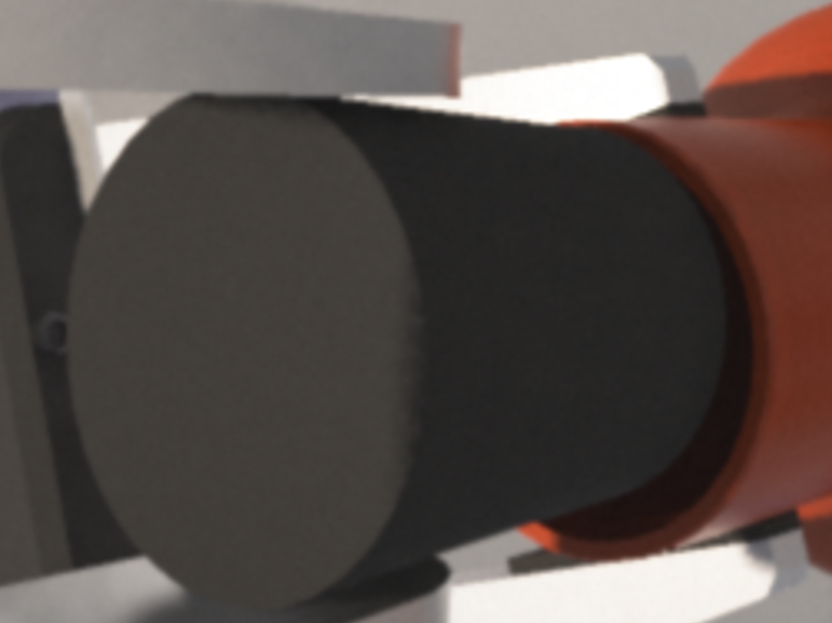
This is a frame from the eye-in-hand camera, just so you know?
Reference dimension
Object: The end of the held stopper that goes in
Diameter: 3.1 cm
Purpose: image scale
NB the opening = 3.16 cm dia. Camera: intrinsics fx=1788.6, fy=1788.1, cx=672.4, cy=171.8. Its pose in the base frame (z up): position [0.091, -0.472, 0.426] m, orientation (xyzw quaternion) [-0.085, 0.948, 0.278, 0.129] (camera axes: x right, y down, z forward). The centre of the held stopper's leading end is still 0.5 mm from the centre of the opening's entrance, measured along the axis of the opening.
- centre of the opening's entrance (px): (583, 340)
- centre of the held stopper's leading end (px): (568, 312)
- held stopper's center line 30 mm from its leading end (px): (282, 340)
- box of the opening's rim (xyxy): [433, 139, 753, 541]
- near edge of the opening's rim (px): (751, 316)
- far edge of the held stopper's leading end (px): (431, 333)
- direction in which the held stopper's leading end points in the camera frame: [0.57, 0.00, 0.82]
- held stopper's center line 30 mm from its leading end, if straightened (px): (282, 351)
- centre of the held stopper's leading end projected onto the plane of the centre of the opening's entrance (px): (572, 312)
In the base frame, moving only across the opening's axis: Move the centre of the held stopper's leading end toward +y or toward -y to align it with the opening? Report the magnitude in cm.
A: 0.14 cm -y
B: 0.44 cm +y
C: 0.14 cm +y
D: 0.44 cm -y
C
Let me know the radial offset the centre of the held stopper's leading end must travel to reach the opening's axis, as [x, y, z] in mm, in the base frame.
[-1.4, 1.4, 1.3]
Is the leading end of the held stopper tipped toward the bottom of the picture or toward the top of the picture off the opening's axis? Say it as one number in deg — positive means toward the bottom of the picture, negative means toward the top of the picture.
1
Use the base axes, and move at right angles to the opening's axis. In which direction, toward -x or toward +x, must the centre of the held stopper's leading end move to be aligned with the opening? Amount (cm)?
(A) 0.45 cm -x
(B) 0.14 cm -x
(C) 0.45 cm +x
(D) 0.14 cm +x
B
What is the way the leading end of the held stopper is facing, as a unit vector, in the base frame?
[-0.38, 0.40, -0.83]
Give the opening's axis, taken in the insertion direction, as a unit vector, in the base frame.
[-0.37, 0.38, -0.84]
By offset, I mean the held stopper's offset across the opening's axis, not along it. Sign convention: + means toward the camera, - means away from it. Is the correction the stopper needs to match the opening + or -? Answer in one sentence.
The correction is +.
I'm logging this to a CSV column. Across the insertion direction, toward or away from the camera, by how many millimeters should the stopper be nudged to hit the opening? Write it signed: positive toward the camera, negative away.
0.7
